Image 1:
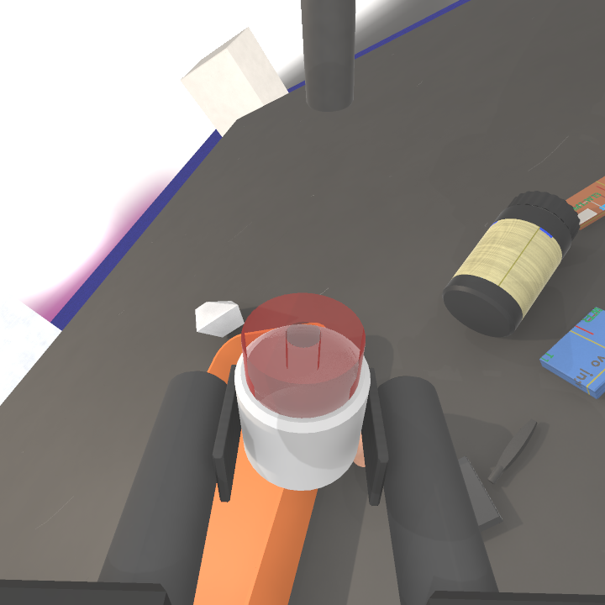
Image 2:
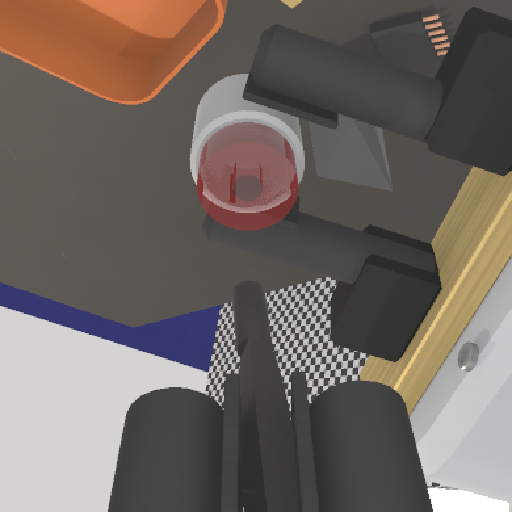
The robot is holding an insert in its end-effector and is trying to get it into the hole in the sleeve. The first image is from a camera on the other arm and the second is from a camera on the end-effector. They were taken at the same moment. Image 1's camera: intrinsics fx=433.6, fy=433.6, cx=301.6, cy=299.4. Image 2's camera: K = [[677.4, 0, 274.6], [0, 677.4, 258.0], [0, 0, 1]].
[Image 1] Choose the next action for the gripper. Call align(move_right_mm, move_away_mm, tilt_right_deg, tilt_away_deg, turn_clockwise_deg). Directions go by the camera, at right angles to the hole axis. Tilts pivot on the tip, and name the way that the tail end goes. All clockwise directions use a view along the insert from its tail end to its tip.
align(-1.7, -0.6, 4, 6, 0)

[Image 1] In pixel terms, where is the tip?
x=329, y=101

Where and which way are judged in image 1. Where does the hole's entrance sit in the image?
x=303, y=333

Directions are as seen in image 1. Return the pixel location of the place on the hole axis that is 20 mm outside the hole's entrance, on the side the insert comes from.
x=306, y=185

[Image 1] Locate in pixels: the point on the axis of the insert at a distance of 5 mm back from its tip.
x=328, y=33

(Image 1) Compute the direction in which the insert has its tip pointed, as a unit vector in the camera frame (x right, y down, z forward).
[0.06, 0.67, 0.74]

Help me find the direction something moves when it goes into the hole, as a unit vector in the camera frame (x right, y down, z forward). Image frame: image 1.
[-0.01, 0.74, 0.67]

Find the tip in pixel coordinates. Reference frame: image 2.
x=248, y=292

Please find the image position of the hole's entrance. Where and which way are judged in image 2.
x=247, y=188

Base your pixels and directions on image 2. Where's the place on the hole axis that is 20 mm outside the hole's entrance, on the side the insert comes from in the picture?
x=248, y=267

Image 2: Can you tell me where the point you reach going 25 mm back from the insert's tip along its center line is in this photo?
x=270, y=487

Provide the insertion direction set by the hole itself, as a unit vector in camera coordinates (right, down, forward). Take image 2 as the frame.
[-0.04, -0.59, 0.81]

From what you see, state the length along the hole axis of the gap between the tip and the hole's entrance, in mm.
27.3 mm

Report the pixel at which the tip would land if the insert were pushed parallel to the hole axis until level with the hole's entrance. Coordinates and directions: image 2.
x=247, y=177

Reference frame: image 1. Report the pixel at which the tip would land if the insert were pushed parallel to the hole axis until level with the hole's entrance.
x=317, y=330

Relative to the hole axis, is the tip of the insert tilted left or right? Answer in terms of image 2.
left

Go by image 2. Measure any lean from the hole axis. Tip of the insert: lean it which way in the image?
Right
